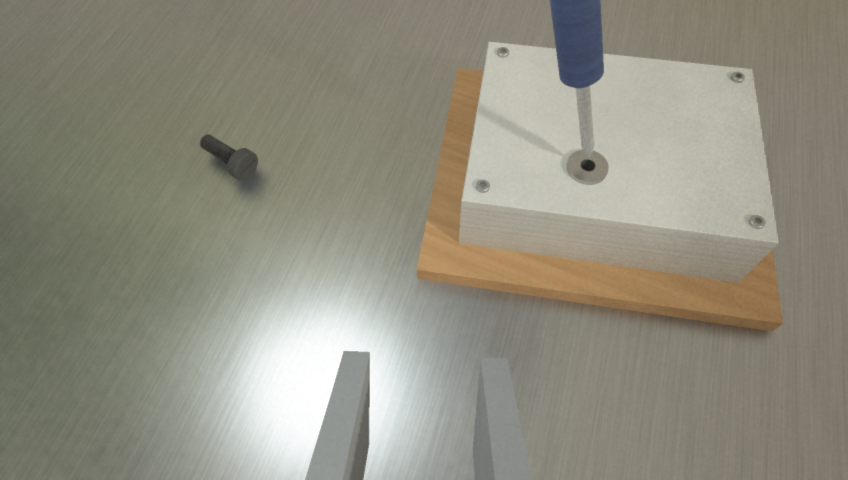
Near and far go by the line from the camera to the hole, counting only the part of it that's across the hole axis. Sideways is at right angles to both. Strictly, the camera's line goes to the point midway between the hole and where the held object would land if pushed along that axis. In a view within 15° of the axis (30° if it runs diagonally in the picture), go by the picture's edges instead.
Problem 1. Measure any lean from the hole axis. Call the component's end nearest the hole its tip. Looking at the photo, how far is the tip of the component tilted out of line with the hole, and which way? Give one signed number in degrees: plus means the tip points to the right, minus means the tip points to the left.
16°

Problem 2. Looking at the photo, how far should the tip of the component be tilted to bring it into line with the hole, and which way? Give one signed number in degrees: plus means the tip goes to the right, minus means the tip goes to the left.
-16°

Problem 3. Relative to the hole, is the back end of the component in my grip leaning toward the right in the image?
No
